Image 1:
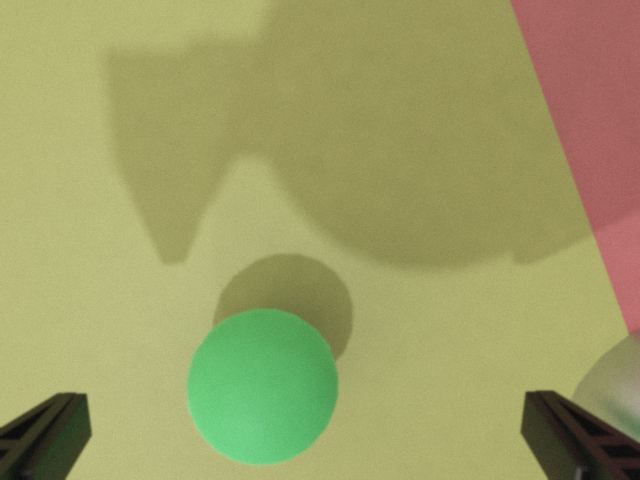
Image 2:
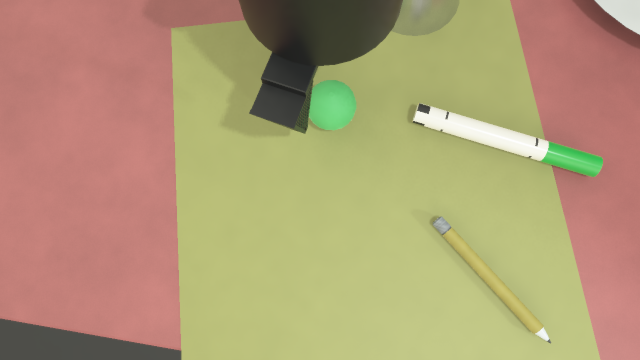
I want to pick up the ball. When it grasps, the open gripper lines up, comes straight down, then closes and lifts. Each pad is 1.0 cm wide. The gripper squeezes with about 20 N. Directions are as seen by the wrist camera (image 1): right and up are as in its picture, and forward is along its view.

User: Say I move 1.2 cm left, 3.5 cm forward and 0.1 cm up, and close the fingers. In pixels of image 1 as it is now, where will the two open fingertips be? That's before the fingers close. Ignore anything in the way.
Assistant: (101, 368) and (428, 367)

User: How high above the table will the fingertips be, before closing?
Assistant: 1.3 cm

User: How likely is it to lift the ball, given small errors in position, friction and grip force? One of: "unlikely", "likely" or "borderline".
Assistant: likely

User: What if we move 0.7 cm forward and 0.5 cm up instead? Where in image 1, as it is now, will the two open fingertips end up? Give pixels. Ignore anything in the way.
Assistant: (104, 378) and (510, 376)

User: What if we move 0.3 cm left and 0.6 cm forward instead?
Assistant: (90, 404) and (498, 401)
